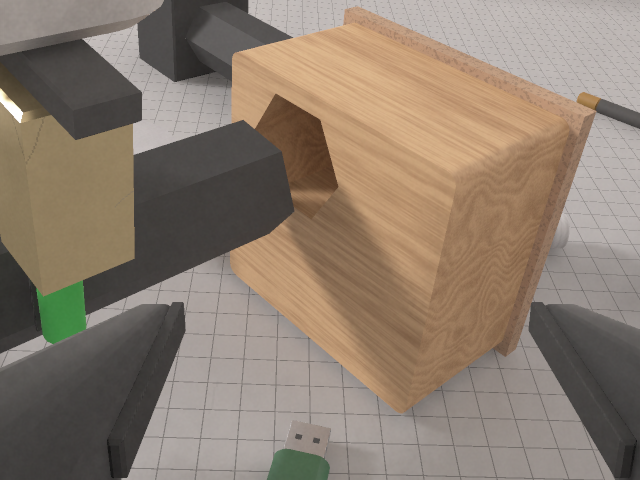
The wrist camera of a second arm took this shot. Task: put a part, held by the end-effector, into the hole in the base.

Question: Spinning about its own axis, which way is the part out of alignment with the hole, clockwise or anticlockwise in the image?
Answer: It's out clockwise.

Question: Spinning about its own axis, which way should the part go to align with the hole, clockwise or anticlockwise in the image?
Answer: It should go anticlockwise.

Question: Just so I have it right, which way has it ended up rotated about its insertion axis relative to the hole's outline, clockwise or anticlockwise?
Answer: Clockwise

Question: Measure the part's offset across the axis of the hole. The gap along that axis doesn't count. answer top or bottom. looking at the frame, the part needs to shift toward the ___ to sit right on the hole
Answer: top

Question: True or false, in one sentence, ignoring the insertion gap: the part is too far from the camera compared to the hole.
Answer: True, it is too far from the camera.

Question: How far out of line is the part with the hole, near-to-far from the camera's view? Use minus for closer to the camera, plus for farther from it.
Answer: +5.7 mm

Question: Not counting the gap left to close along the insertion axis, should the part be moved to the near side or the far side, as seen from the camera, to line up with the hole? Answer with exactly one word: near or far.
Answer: near
